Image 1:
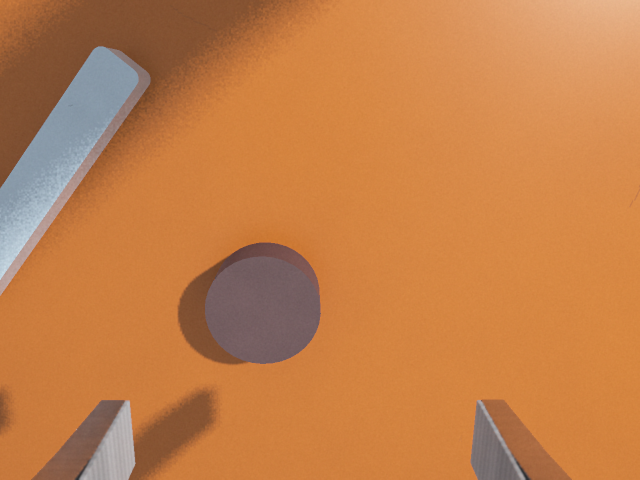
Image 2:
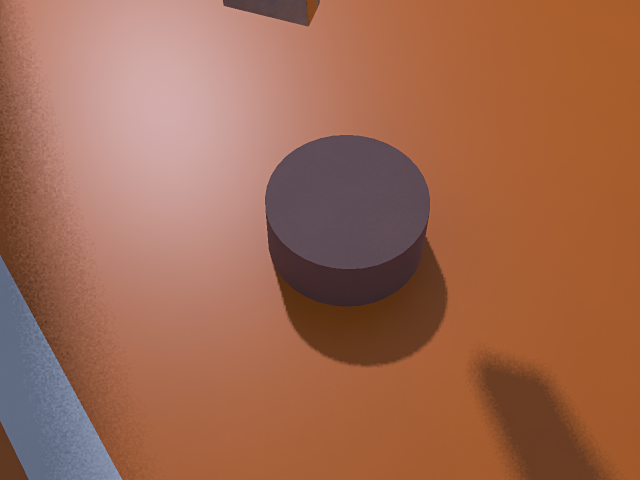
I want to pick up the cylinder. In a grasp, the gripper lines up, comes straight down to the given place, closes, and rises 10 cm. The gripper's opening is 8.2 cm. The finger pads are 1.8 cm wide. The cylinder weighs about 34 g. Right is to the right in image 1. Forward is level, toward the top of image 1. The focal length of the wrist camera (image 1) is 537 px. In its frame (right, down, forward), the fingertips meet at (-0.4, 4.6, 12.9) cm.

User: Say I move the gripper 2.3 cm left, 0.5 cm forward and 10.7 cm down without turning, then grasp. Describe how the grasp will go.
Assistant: It's held firmly, and lifts cleanly.

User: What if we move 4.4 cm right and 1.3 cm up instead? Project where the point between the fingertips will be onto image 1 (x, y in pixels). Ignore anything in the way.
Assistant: (505, 463)

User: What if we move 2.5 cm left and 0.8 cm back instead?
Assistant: (203, 463)
